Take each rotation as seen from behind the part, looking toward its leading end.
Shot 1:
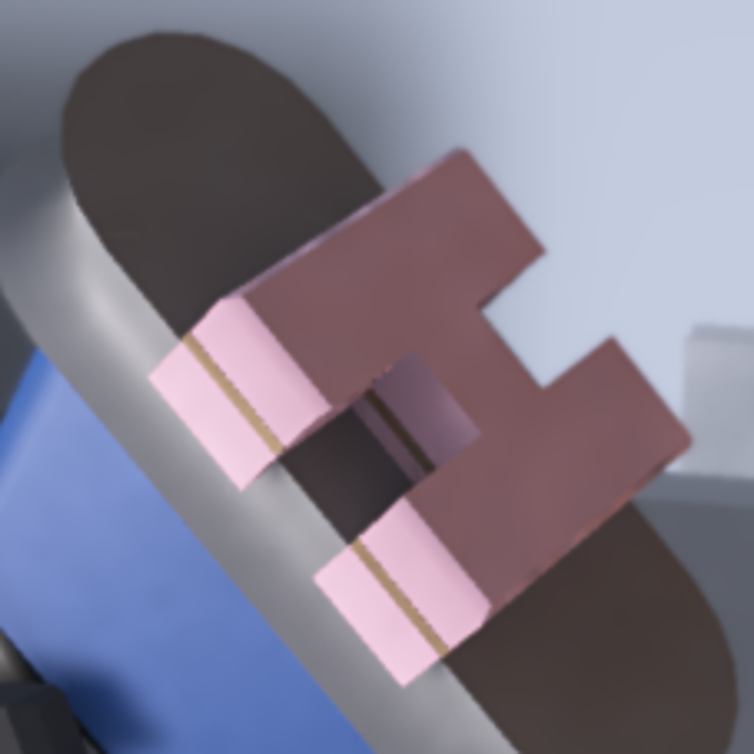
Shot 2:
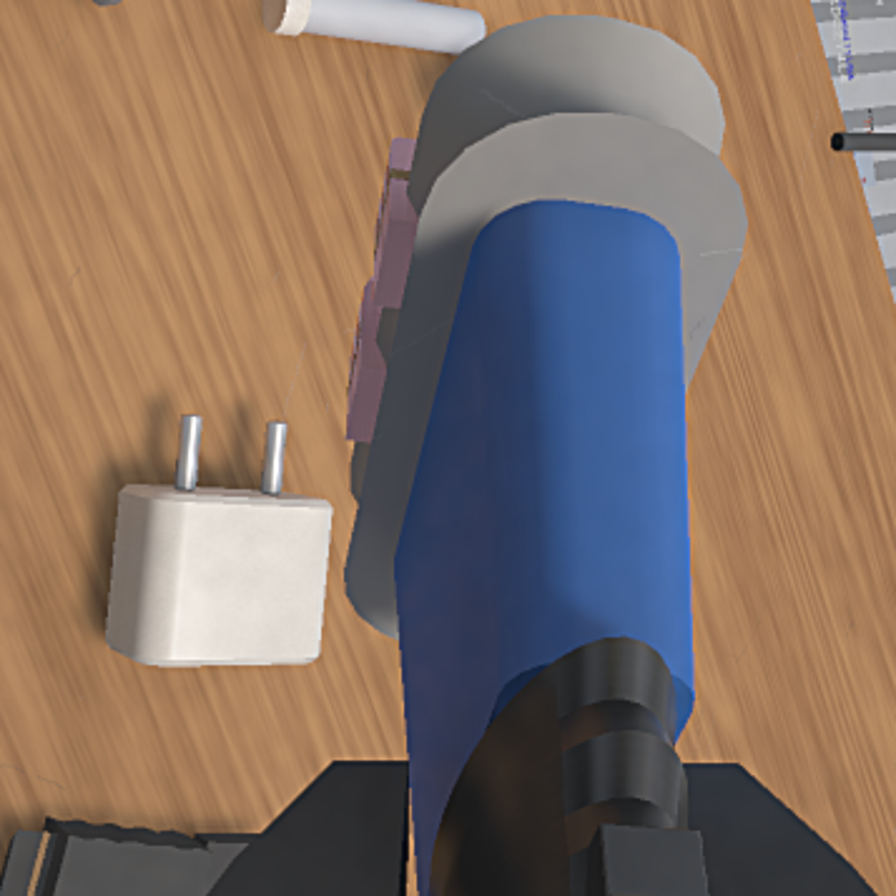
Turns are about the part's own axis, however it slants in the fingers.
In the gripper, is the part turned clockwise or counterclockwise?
clockwise
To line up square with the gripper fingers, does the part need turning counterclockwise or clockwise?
counterclockwise
